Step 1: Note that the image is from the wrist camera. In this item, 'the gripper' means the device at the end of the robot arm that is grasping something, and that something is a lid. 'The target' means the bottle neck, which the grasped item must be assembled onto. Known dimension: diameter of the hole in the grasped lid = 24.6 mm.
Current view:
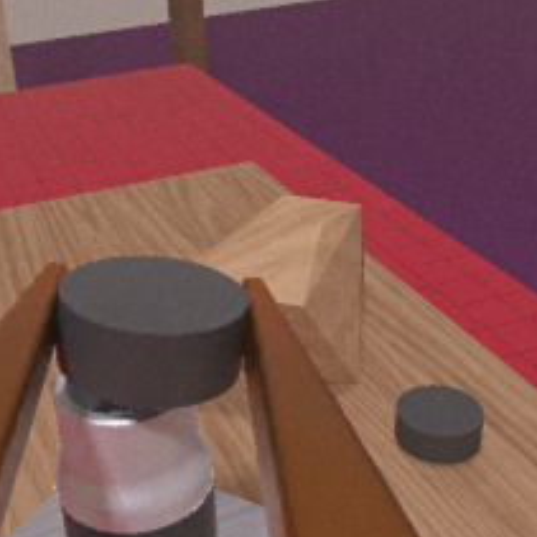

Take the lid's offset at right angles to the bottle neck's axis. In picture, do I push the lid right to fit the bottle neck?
No
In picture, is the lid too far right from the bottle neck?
Yes
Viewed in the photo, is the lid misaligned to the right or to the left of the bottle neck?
Right
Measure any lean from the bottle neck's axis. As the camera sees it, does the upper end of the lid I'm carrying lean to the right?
Yes
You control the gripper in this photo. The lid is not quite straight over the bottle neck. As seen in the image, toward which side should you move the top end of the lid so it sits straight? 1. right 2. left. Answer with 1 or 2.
2
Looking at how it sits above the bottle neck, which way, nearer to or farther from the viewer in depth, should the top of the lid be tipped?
Toward the viewer
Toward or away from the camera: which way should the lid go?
Away from the camera
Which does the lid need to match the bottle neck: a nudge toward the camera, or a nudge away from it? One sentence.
It needs a nudge away from the camera.
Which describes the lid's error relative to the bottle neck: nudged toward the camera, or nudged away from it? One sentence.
It's nudged toward the camera.
